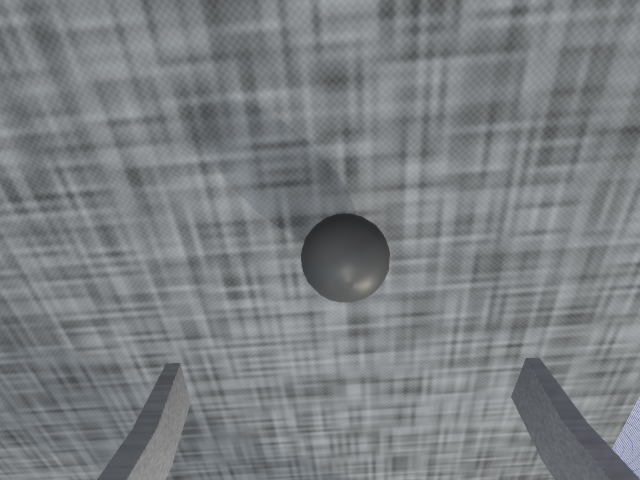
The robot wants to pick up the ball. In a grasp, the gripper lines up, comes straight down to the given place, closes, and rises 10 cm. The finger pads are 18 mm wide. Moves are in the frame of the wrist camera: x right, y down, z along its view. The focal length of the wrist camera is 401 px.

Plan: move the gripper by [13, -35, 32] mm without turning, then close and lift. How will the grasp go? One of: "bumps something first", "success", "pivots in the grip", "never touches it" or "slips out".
slips out

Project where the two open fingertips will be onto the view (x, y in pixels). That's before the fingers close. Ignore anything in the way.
[247, 260] and [509, 257]

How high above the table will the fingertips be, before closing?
33 mm
